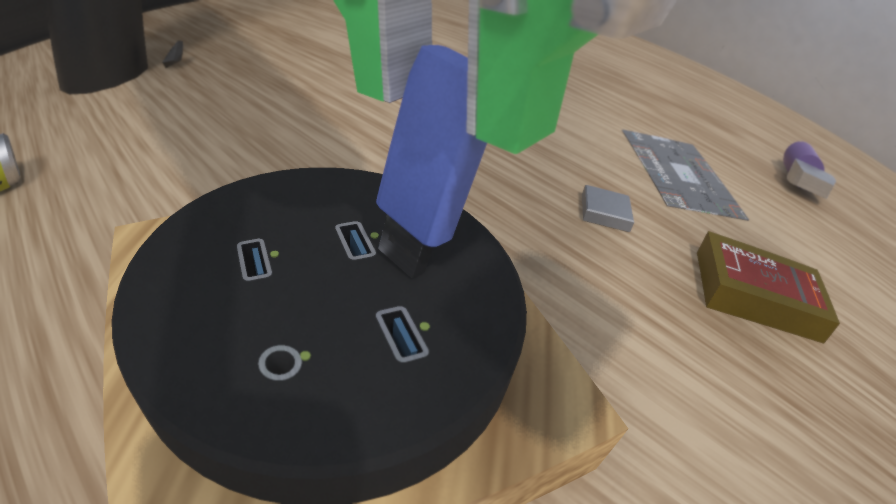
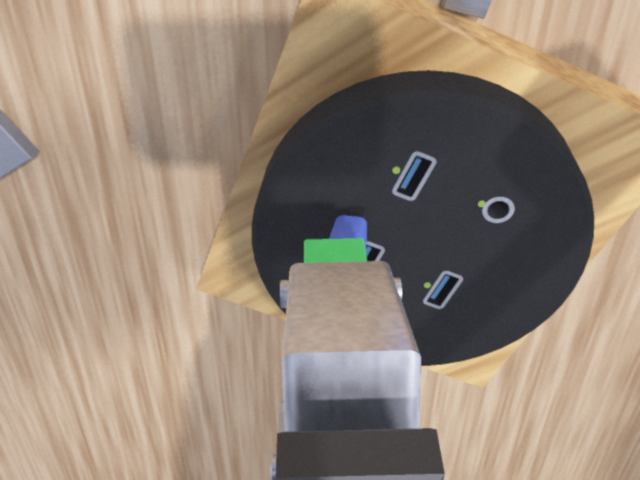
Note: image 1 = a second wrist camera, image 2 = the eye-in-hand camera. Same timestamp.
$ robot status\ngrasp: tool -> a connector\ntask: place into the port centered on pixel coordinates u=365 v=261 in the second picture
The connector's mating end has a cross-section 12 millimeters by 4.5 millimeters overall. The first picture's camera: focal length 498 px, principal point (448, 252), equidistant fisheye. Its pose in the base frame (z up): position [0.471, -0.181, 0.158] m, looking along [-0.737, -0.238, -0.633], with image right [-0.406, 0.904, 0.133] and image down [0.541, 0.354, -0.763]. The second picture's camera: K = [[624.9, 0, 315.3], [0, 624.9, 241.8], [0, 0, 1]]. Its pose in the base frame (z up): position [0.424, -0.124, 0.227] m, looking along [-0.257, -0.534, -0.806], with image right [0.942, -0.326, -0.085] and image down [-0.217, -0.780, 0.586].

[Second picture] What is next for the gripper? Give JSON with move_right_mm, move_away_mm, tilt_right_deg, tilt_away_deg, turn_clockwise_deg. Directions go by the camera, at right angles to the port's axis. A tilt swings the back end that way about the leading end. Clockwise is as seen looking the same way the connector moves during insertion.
{"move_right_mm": 2.9, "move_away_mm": 13.7, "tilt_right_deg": 6, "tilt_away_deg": 6, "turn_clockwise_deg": 22}

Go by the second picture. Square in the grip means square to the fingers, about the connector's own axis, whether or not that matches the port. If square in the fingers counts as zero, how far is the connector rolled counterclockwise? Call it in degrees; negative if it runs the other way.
+1

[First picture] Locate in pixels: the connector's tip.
(401, 260)

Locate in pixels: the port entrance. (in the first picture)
(354, 239)

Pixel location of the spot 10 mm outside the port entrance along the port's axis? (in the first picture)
(355, 206)

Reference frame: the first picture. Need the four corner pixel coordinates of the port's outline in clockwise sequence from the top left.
(339, 226), (356, 223), (371, 253), (353, 256)

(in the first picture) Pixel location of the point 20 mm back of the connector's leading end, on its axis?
(422, 190)

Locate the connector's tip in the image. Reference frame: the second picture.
(357, 225)

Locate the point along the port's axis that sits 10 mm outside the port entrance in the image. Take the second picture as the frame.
(364, 283)

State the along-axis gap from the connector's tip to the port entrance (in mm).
0.9

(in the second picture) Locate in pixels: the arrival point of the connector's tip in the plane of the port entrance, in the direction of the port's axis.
(357, 223)

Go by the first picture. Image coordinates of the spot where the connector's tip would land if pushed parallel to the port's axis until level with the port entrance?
(400, 263)
